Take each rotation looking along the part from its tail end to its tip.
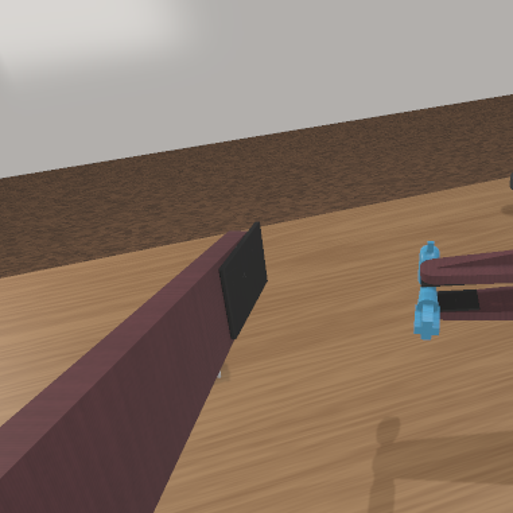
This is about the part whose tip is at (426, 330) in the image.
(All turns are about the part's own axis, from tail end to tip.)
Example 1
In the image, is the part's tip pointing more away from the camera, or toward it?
toward
